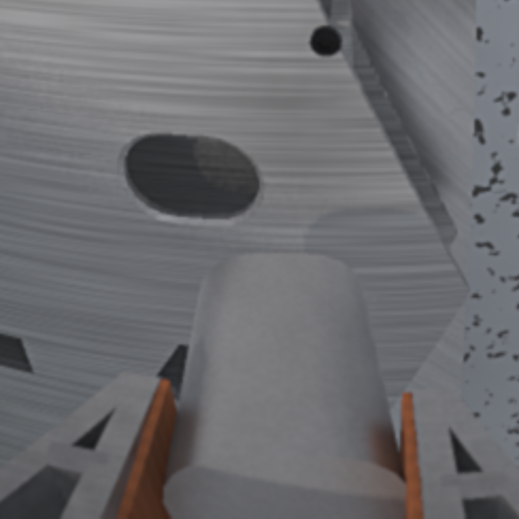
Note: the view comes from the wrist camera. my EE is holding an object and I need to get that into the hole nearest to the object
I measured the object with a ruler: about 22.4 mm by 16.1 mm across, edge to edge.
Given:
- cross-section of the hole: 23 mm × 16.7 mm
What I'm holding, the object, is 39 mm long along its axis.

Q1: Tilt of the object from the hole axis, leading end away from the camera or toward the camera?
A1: Away
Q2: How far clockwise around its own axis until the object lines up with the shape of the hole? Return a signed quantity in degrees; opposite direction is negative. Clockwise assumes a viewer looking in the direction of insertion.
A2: -1
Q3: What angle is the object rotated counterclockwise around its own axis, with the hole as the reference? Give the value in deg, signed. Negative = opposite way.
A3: -1
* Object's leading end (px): (282, 300)
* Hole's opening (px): (189, 181)
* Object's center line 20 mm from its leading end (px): (283, 390)
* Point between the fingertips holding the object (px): (289, 436)
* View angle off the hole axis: 36°
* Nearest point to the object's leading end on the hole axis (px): (154, 265)
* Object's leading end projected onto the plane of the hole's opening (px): (295, 210)
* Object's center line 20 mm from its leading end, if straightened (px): (267, 404)
